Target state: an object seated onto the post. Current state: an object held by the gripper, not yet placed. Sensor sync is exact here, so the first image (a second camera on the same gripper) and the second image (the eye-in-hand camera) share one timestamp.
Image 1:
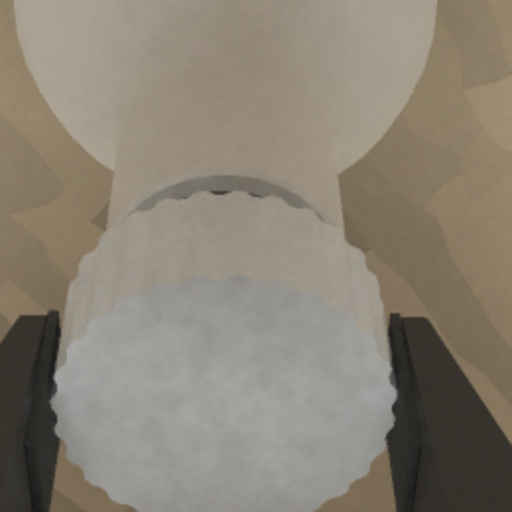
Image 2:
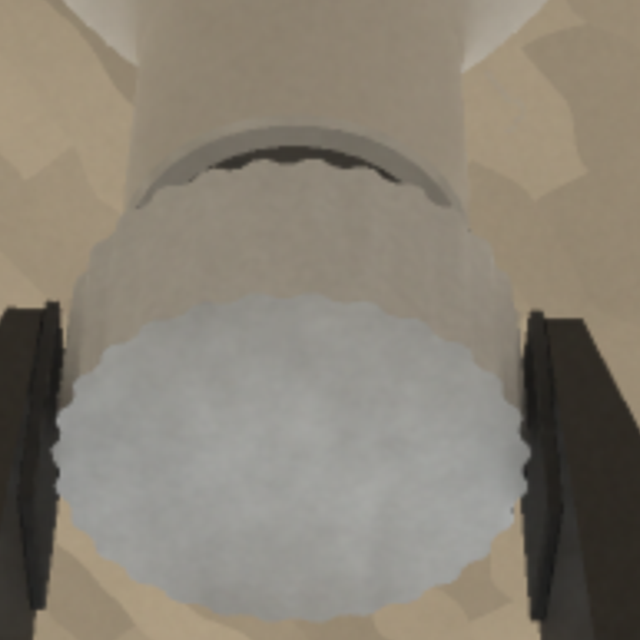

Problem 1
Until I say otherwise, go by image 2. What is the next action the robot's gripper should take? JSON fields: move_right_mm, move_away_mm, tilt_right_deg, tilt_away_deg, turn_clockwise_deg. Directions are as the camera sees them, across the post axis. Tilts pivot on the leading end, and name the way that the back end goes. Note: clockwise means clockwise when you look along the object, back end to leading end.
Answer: {"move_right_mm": 0.0, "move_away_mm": 0.0, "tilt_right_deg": 0, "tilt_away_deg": 0, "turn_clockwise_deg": 0}
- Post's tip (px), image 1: (225, 276)
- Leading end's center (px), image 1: (225, 324)
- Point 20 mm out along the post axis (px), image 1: (224, 431)
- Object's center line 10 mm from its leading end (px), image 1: (225, 403)
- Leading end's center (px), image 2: (293, 336)
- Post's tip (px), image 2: (295, 262)
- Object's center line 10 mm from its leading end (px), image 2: (290, 456)
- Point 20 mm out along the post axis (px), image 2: (289, 498)
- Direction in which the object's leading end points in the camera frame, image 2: [0.03, -0.73, 0.69]
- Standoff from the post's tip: 6.8 mm
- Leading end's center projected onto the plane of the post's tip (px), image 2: (294, 261)
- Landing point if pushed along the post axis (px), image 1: (225, 276)
